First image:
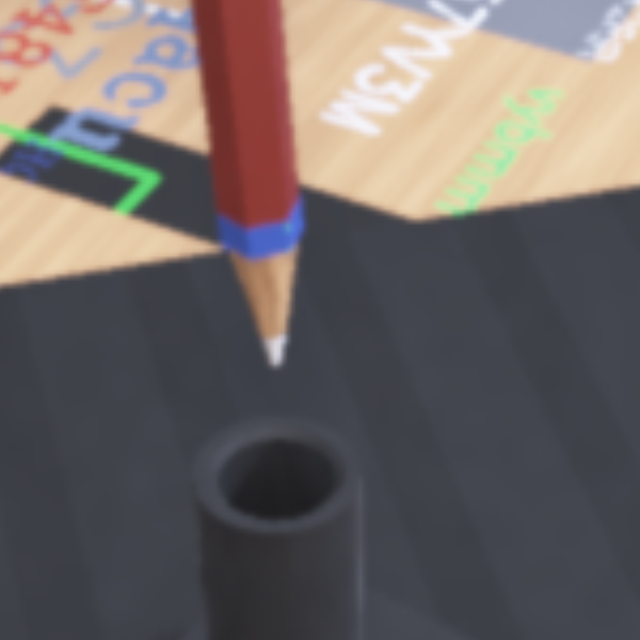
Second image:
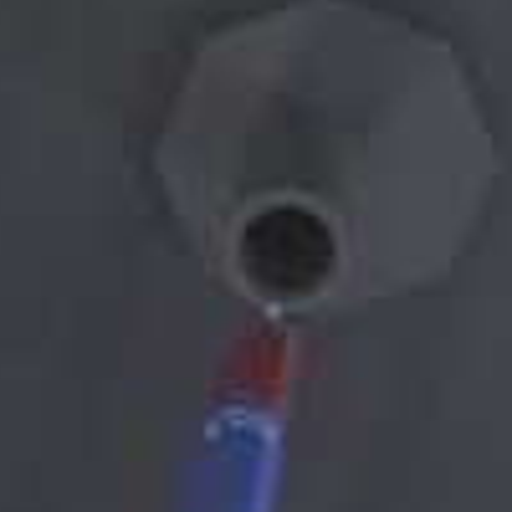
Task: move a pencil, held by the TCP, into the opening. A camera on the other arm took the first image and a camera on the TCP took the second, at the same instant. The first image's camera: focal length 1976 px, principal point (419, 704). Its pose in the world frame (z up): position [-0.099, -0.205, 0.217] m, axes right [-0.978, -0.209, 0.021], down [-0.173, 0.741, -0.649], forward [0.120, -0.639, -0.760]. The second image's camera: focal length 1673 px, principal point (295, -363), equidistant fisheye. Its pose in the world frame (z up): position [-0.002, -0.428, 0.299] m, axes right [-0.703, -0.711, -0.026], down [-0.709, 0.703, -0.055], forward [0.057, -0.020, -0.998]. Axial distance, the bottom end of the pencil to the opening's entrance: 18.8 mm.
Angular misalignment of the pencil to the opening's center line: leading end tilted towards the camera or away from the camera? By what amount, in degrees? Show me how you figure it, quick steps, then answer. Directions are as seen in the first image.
If it were straight, the pencil would be seen about 50° from end-on
It's seen about 53° from end-on
Its tail end leans 53 - 50 = 3° away from the camera, so its leading end points towards the camera
=> Towards, 3°
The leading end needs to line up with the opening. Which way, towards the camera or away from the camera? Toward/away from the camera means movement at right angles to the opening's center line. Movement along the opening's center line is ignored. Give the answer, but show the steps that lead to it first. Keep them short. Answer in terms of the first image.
The first image: leading end at (275, 362), opening at (277, 472)
The second image: leading end at (274, 311), opening at (285, 251)
Let g be the gap along the axis, d the offset away from the first image's camera, and s the offset to the right in the first image
s ≈ 0.4 mm
In the first image it looks 11.8 mm out along the axis: 0.73 g + 0.68 d = 11.8
In the second image it looks 8.5 mm out along the axis: 0.31 g - 0.87 d + 0.37 s = 8.5
Solving: g = 18.9 mm, d = -2.9 mm
=> Away
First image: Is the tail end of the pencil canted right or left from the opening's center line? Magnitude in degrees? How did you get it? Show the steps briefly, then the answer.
Leading end at (275, 362)
30 mm back along its center line: (248, 112)
If it were straight, that would be at (265, 118)
The difference has a component of 16.6 px left
At about 10.36 px/mm, that's 16.6 / 10.36 = 1.6 mm
Its tail end leans asin(1.6 / 30) = 3° that way, so its leading end points right
=> Left, 3°
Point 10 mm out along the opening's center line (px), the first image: (274, 406)
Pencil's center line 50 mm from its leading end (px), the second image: (242, 437)
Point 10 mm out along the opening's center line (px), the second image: (283, 272)
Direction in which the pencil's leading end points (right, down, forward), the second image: [0.05, 0.11, 0.99]
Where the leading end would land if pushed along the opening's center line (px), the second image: (279, 268)
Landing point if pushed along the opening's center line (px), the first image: (281, 489)
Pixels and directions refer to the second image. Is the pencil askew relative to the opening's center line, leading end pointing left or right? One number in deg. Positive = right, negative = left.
2
